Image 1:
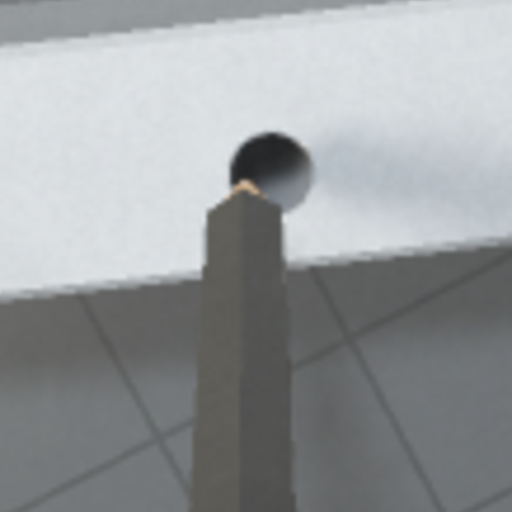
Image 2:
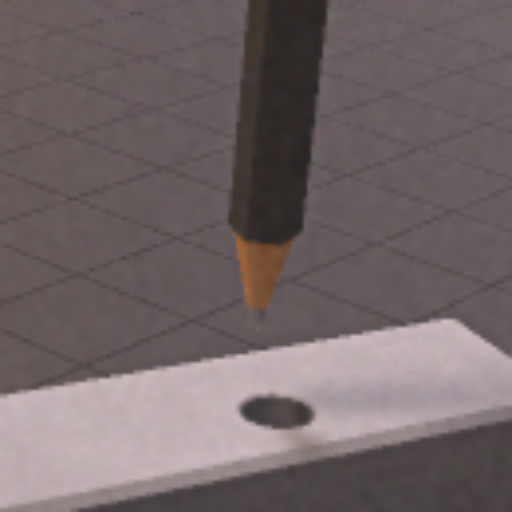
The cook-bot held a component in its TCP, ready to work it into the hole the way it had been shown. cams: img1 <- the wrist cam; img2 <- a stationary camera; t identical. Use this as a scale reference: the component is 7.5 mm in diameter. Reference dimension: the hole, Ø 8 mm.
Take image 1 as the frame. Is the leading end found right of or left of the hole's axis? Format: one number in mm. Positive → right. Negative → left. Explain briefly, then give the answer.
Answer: Leading end at (245, 183), hole at (271, 175)
Gap along the axis ≈ 9.3 mm
Pushed straight in, it lands at (243, 162)
Its miss has a component of 27.9 px left
Scale that way ≈ 10.42 px/mm
Offset = 27.9 / 10.42 = 2.7 mm
Answer: -2.7
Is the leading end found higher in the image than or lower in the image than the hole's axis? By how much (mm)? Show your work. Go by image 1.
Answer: Leading end at (245, 183), hole at (271, 175)
Gap along the axis ≈ 9.3 mm
Pushed straight in, it lands at (243, 162)
Its miss has a component of 13.3 px up in the image
Scale that way ≈ 10.33 px/mm
Offset = 13.3 / 10.33 = 1.3 mm
Answer: Higher, 1.3 mm
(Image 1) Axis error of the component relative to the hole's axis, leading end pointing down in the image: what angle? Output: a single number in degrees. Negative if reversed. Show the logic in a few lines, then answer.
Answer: Leading end at (245, 183)
50 mm back along its center line: (244, 434)
If it were straight, that would be at (261, 345)
The difference has a component of 91.0 px down in the image
At about 14.55 px/mm, that's 91.0 / 14.55 = 6.3 mm
Its tail end leans asin(6.3 / 50) = 7° that way, so its leading end points up in the image
Answer: -7
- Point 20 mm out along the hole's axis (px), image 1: (279, 224)
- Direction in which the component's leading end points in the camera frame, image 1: [0.00, -0.25, 0.97]
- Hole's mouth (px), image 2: (277, 410)
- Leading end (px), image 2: (255, 328)
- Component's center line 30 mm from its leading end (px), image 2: (282, 57)
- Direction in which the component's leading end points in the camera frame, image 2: [-0.13, 0.78, 0.61]
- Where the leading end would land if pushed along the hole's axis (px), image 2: (249, 408)
